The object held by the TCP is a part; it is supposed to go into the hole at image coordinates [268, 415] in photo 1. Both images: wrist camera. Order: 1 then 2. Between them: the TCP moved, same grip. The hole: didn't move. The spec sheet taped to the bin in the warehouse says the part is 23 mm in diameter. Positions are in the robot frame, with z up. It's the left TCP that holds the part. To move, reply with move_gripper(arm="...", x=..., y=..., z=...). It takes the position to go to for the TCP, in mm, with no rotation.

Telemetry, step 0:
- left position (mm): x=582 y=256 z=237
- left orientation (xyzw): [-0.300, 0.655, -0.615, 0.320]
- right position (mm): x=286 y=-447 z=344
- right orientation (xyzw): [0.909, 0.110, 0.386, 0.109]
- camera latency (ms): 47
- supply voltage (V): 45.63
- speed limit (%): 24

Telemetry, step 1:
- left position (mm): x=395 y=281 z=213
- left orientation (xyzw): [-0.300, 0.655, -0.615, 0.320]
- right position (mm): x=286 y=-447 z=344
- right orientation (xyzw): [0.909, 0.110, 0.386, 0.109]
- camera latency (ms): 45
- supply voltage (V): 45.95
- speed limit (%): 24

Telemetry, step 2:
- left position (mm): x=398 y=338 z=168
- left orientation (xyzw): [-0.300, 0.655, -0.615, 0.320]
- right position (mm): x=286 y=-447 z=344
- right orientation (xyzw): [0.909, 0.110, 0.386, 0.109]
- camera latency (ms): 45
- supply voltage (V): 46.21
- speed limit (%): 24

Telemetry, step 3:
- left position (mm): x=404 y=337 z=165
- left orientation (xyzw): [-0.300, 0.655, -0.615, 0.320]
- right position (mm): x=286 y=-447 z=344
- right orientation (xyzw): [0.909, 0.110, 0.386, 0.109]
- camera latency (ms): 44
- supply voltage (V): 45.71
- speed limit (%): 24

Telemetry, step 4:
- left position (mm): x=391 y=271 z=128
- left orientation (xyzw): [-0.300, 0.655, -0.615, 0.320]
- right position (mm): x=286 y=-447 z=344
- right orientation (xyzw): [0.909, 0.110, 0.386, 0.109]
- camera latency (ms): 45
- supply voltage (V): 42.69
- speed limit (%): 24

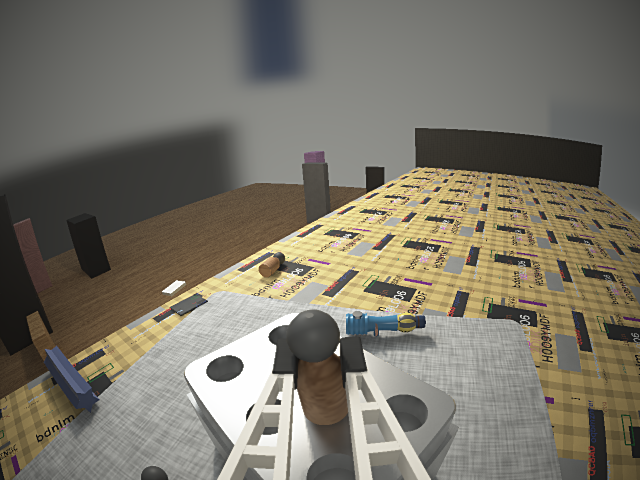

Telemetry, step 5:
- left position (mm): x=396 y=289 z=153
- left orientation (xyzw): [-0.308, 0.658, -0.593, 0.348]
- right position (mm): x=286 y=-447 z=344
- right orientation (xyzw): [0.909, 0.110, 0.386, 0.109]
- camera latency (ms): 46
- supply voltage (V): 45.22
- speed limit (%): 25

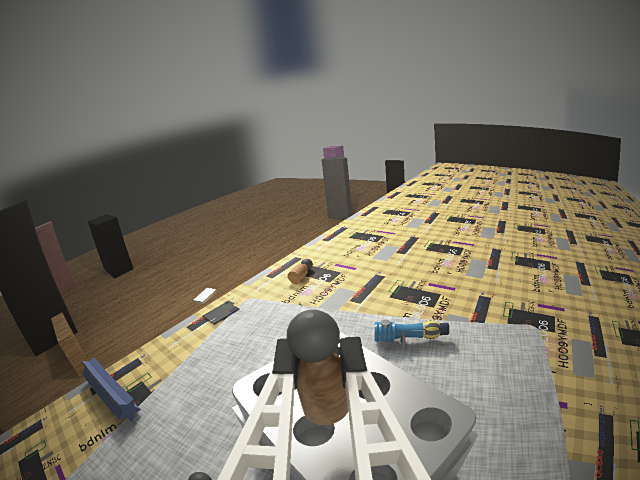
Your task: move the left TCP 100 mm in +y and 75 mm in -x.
move_gripper(arm="left", x=321, y=389, z=153)

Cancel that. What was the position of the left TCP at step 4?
x=391 y=271 z=128

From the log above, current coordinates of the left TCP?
x=396 y=289 z=153
